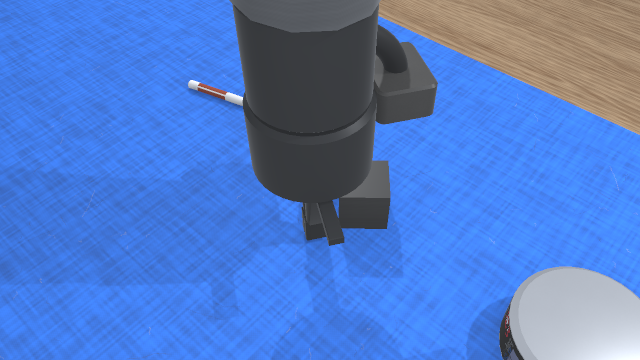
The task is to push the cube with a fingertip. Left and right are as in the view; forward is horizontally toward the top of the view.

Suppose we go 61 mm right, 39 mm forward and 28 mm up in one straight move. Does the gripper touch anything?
Yes.
